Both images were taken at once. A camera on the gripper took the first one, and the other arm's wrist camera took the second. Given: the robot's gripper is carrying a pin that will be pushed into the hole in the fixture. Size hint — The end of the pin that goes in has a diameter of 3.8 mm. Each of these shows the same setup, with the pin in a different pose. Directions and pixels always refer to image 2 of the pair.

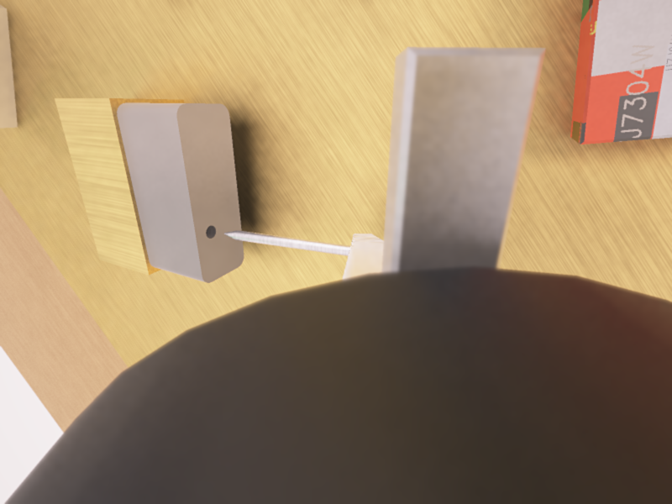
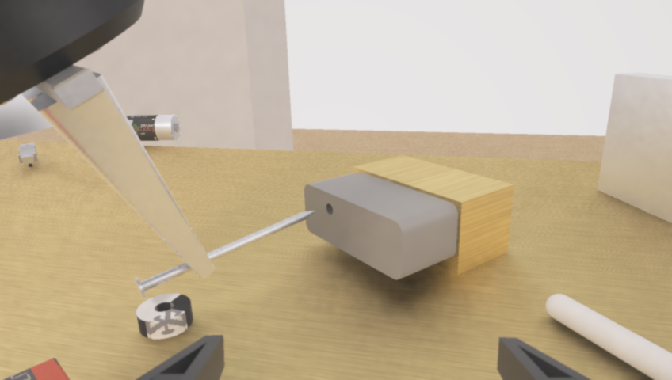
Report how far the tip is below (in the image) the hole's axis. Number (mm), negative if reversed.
-1.0
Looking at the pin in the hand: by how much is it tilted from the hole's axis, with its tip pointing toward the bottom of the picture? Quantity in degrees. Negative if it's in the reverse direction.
-7
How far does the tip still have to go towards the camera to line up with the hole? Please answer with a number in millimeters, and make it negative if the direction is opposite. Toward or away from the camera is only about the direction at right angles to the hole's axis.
-2.2
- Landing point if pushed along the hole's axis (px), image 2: (331, 206)

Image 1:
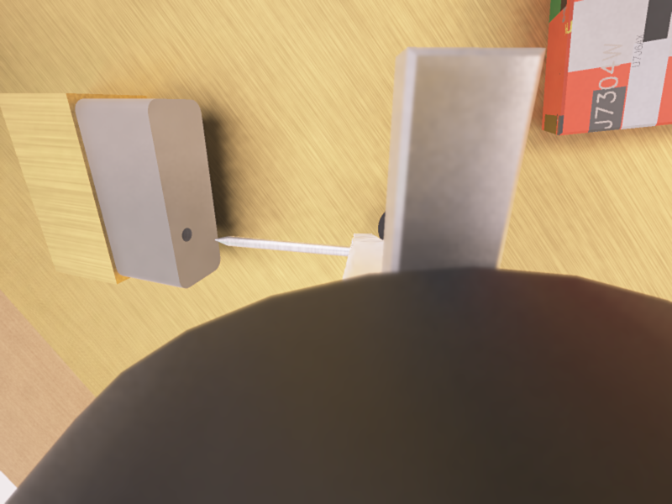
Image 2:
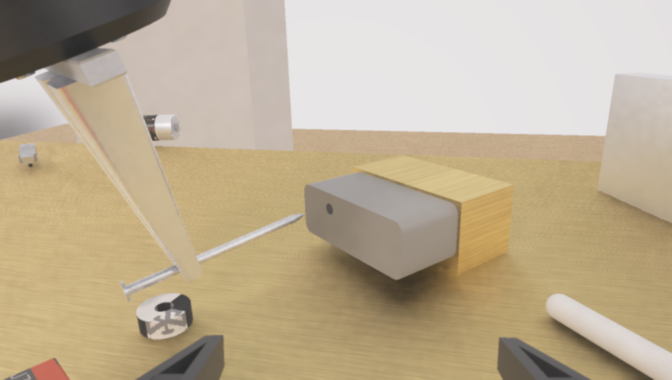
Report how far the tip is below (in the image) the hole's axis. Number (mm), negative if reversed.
-1.0
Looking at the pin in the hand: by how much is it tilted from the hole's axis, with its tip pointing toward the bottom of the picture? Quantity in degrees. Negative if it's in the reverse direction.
-7
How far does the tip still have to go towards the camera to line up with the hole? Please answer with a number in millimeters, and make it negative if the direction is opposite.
-0.7
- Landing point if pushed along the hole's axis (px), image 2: (329, 206)

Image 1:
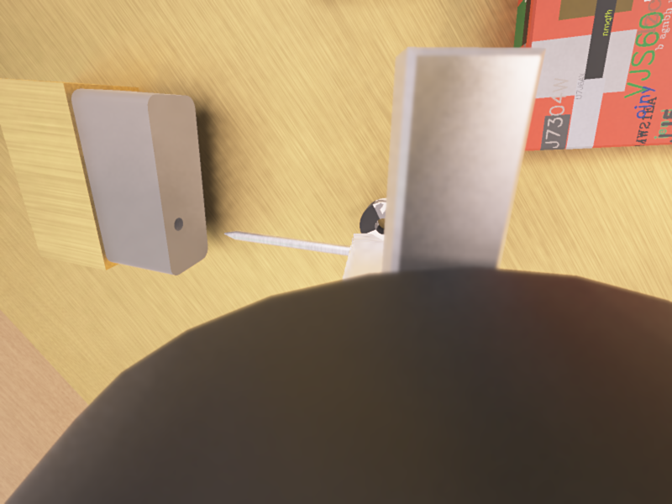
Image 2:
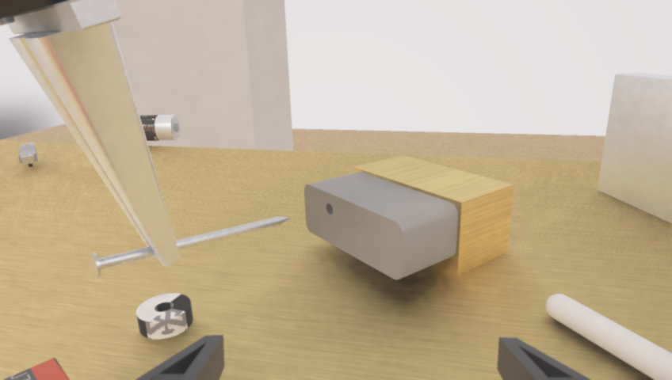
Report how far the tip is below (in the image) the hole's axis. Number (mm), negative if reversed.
-1.0
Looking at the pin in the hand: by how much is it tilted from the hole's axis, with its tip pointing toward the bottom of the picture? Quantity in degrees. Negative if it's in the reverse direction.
+2
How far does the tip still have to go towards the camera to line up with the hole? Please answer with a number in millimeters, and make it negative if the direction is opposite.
-0.4
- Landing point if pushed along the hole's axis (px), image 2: (329, 206)
